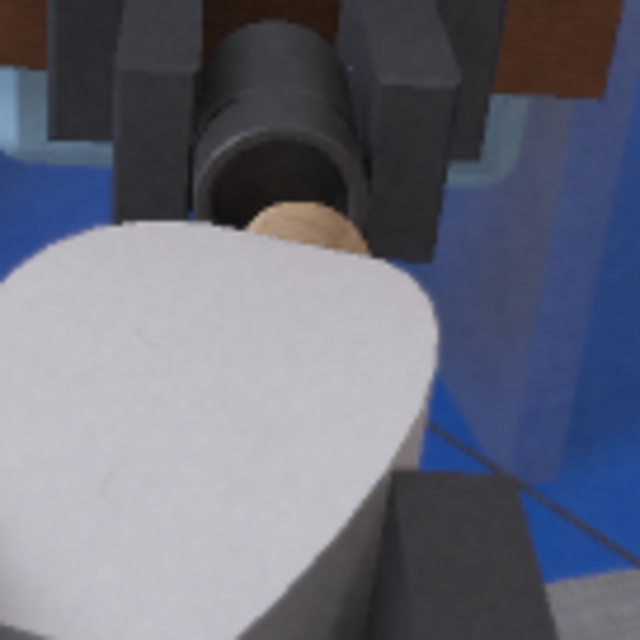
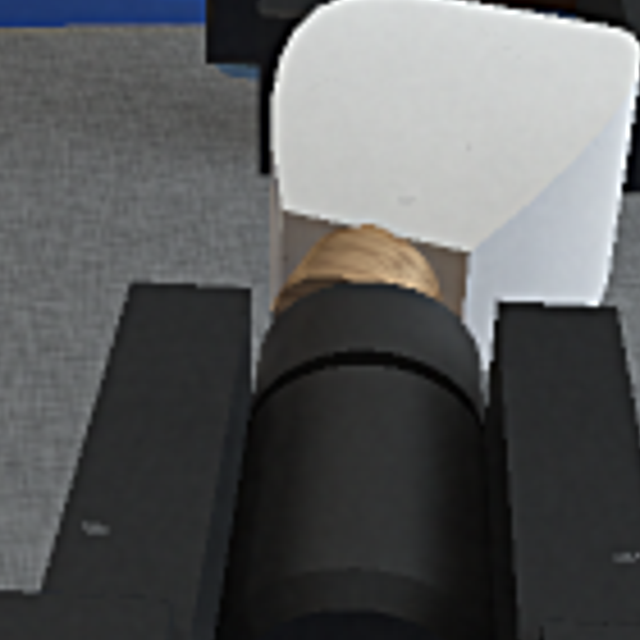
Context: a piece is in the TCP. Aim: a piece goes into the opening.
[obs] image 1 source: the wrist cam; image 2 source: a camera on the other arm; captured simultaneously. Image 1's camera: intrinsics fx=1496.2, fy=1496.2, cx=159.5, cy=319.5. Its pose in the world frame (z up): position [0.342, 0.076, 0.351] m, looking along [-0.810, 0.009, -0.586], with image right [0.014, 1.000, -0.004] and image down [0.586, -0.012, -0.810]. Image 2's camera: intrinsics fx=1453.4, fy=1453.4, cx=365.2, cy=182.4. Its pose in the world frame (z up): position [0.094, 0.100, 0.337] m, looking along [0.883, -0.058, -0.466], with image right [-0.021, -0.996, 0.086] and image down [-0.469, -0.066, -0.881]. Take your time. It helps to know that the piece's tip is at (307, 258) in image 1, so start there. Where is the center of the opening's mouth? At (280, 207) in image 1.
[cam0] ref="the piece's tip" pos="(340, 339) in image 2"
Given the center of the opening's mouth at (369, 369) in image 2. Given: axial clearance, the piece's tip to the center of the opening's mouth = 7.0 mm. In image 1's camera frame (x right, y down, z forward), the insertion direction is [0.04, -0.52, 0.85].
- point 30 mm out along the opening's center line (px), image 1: (290, 351)
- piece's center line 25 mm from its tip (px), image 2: (420, 213)
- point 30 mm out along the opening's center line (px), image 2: (379, 187)
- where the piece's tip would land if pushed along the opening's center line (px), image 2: (336, 388)
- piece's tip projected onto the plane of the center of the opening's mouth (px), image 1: (304, 228)

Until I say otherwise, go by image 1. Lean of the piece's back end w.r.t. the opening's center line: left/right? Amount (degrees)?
18° left

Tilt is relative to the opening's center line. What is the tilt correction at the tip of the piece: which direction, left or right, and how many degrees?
Left, 18°

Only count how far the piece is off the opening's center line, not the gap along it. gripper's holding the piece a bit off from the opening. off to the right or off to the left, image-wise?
to the right

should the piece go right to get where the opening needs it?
no

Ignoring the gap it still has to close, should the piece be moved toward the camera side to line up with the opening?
Yes

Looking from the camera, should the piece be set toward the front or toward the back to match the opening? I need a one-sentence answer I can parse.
It should be set toward the front.

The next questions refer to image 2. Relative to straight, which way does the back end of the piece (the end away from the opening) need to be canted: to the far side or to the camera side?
Camera side

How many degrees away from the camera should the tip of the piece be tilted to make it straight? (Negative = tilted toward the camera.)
2°
